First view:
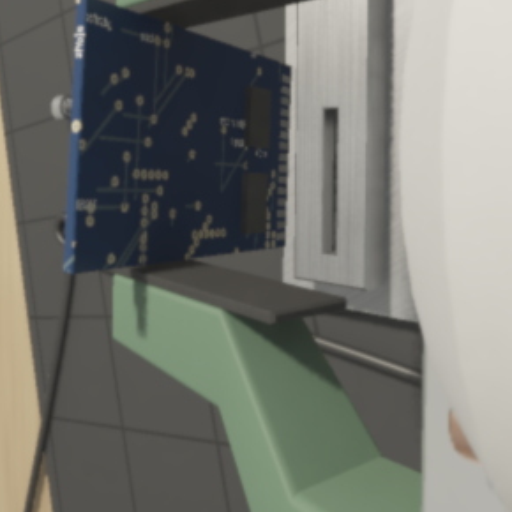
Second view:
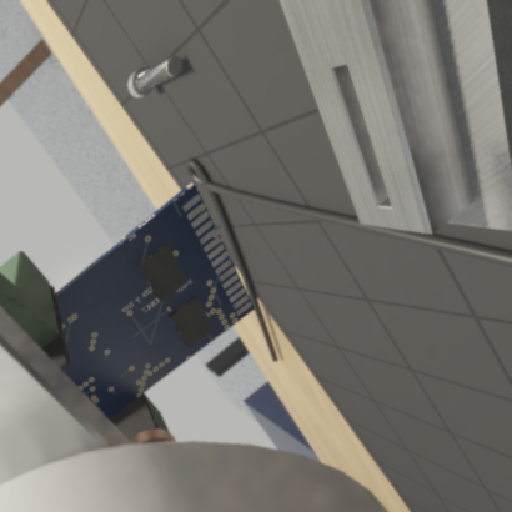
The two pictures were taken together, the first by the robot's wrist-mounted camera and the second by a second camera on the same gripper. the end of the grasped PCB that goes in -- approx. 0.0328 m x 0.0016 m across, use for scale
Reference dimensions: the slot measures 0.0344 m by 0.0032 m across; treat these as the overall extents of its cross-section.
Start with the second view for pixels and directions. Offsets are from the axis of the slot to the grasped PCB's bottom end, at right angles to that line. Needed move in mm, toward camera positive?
-9 mm

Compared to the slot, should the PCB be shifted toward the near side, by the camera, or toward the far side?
Toward the far side, 9 mm.

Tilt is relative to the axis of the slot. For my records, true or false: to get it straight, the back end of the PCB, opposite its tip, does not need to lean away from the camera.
False

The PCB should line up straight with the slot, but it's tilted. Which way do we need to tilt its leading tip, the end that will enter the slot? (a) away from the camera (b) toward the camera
b

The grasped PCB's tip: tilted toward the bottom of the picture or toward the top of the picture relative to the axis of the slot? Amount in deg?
3 degrees down

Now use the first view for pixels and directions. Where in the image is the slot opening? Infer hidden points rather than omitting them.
[329, 181]

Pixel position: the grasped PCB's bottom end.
[285, 155]

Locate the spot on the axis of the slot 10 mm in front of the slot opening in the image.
[312, 183]

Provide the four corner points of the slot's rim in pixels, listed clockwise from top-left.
[323, 108], [337, 107], [336, 256], [322, 254]

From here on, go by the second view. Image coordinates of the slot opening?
[363, 143]

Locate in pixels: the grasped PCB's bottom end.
[225, 250]

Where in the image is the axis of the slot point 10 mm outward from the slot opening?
[323, 177]

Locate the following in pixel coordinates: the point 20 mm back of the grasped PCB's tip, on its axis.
[146, 312]

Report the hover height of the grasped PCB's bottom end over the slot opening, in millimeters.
38

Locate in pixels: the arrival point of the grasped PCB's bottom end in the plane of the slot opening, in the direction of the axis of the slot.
[385, 112]

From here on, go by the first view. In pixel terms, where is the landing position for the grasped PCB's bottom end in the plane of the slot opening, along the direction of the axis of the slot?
[359, 154]
